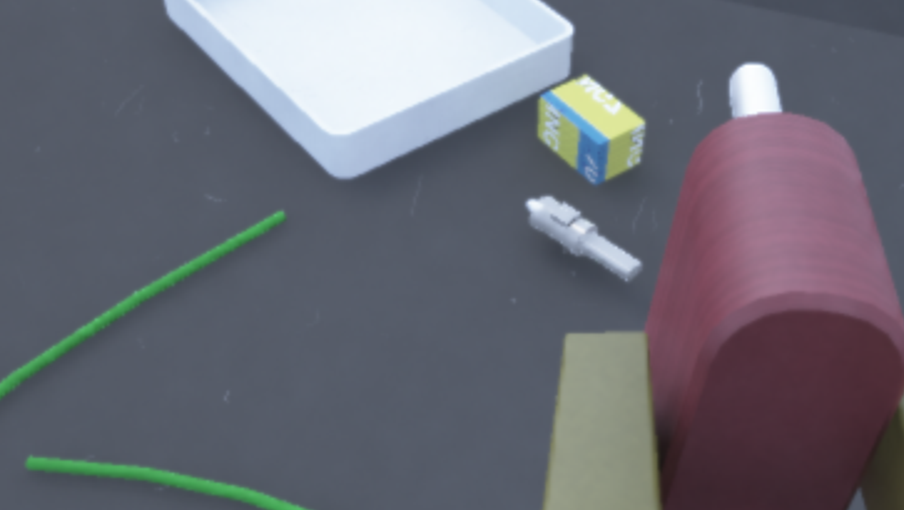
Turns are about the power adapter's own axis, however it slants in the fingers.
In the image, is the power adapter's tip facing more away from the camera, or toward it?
away
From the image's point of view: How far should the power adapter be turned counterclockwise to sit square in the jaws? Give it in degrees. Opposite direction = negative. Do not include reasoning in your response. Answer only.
10
